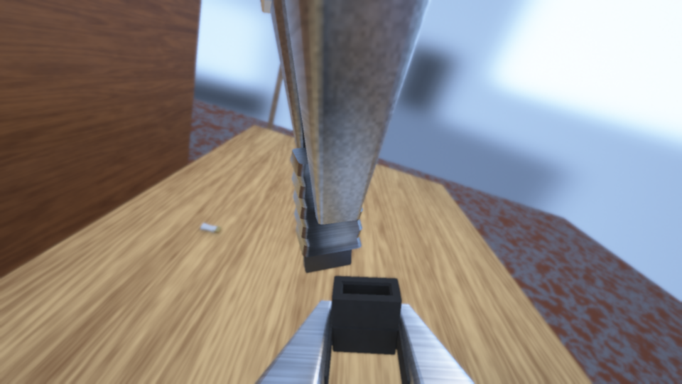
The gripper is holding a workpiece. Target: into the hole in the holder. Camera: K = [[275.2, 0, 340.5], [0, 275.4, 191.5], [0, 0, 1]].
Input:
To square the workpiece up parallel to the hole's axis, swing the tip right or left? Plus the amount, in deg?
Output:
0°
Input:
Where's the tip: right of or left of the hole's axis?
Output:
Left
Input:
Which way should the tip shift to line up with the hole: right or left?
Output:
Right
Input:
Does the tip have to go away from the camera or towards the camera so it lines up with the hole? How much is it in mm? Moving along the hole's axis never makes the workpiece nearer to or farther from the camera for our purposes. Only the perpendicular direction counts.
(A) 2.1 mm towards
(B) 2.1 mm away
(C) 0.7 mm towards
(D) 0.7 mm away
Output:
B
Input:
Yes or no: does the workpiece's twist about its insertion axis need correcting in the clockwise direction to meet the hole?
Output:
Yes
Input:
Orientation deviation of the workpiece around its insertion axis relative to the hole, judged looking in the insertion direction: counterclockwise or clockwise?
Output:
counterclockwise
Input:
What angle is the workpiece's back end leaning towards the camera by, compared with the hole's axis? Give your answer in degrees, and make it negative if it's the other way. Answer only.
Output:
0
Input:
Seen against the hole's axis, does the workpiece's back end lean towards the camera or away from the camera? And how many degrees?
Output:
0°
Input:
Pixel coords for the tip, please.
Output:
(327, 265)
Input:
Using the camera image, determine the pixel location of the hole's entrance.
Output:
(366, 288)
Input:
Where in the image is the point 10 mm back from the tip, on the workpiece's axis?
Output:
(327, 236)
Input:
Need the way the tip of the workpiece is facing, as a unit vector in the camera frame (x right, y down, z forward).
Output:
[0.00, 0.92, 0.40]
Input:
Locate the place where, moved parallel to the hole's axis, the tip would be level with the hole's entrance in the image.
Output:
(328, 291)
